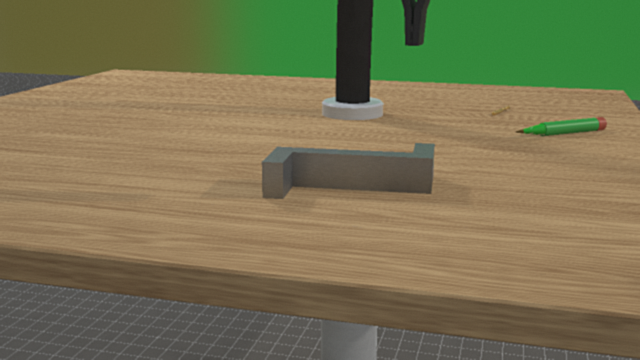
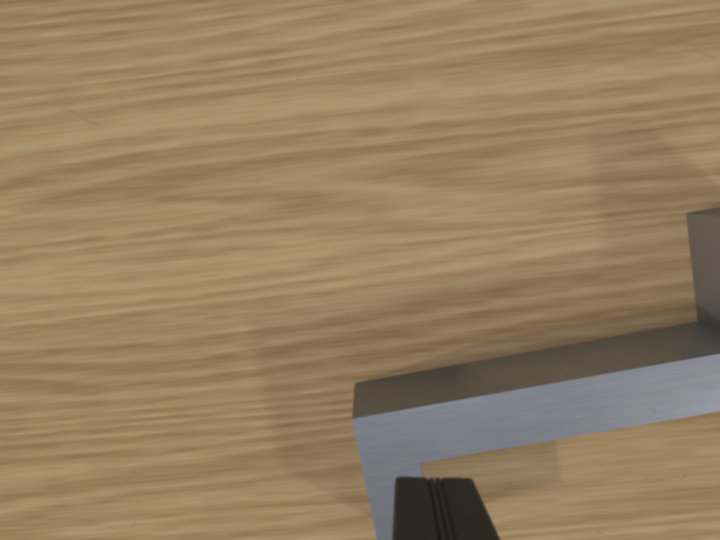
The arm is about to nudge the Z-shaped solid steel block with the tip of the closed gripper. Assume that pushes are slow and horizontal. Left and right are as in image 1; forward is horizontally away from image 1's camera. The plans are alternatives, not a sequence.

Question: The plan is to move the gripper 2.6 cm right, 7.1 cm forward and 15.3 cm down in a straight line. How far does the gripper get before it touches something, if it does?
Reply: About 12.0 cm

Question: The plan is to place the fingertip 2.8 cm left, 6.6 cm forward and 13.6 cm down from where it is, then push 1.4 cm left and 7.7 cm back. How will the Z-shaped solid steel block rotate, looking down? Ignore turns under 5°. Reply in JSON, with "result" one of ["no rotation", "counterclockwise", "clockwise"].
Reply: {"result": "clockwise"}

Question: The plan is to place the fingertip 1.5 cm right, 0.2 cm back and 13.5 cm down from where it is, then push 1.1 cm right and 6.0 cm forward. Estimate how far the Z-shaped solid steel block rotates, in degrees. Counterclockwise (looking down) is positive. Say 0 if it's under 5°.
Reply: 24
